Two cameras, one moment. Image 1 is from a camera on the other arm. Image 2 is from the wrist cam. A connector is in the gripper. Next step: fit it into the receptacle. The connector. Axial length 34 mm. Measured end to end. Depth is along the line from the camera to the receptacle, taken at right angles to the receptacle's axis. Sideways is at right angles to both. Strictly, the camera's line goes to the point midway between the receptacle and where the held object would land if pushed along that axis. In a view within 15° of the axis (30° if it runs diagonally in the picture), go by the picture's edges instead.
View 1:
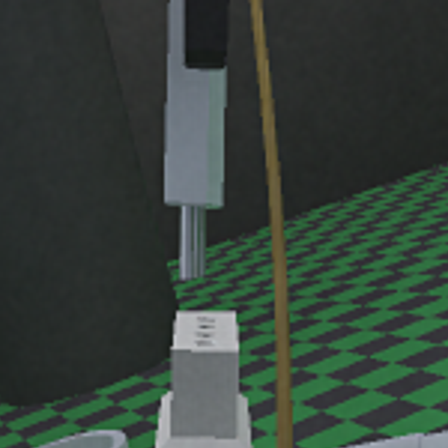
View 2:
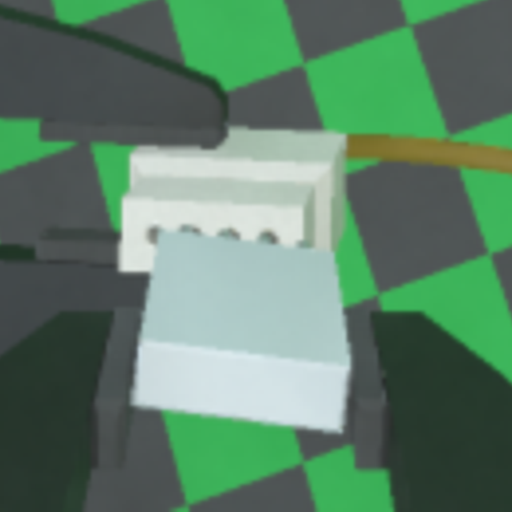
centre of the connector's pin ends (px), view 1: (192, 277)
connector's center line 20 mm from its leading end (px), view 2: (242, 317)
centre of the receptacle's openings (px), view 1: (205, 330)
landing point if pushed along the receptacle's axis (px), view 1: (191, 321)
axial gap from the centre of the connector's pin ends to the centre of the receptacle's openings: 5 mm
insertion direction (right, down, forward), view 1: [-0.02, 1.00, -0.06]
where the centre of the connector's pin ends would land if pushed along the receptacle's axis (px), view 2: (251, 224)

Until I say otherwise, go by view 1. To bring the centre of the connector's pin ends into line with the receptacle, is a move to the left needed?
no

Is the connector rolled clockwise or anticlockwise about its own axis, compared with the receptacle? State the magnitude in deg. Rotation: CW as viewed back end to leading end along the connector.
7.1° clockwise

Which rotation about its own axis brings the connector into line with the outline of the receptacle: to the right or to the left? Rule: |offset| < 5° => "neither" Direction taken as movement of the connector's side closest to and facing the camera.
right
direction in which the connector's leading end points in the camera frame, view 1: [-0.02, 0.98, -0.22]

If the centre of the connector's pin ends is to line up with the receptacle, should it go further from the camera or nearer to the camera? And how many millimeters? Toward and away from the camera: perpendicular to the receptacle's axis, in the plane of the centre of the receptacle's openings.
4 mm nearer

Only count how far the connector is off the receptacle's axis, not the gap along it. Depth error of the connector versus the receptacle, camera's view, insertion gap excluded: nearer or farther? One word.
farther
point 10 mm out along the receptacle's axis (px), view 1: (207, 233)

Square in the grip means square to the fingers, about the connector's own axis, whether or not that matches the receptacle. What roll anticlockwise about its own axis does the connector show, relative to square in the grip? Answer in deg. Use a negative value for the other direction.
-7.1
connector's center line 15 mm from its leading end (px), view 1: (196, 136)

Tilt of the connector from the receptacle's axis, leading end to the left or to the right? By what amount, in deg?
0.2° left

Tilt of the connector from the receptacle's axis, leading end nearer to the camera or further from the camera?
nearer
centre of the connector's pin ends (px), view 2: (243, 239)
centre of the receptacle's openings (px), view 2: (211, 239)

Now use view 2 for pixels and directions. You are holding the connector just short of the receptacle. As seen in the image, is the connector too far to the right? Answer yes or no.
Yes

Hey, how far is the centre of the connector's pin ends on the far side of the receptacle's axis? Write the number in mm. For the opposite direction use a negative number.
-3

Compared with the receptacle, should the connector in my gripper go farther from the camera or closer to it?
It should go farther from the camera.
